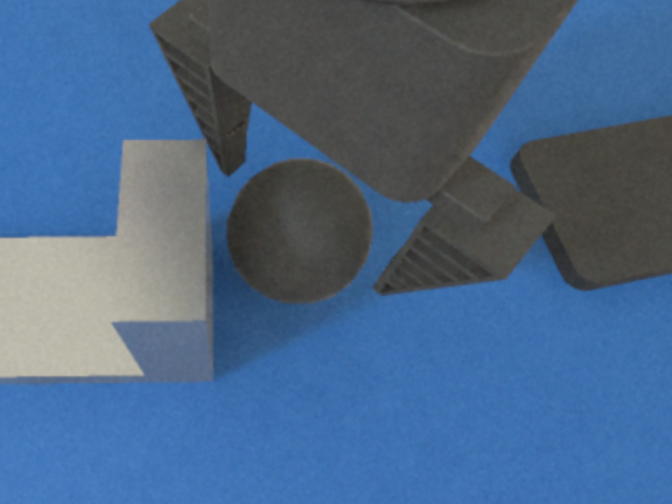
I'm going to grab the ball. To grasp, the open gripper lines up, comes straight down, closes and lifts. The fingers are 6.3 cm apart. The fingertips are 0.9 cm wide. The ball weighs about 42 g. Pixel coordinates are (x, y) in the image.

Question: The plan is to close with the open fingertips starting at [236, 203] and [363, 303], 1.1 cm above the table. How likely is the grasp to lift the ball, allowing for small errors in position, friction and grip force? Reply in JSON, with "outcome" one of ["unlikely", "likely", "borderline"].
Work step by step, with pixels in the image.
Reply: Way in: clear.
The fingers overlap it by 4.0 cm from their tips.
Width at the pads: 5.1 cm
Once gripped, the pads press on it head-on.
Weight: about 42 g
Center of mass: [298, 232], 0.1 cm horizontally from the middle of where it's gripped
The pads can hold that.
Answer: {"outcome": "likely"}
